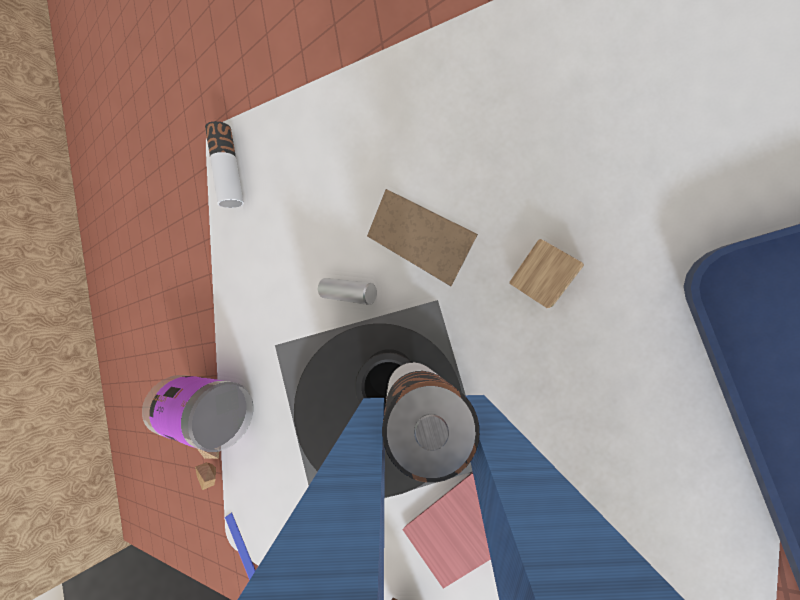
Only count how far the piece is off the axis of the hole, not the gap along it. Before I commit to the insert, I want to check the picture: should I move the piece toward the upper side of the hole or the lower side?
Move it toward the lower side in the picture.
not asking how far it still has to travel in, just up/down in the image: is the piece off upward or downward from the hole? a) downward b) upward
b
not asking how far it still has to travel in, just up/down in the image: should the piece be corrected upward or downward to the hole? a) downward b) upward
a
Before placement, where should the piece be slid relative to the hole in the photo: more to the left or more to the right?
It should be slid more to the left.
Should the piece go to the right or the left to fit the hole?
It should go to the left.
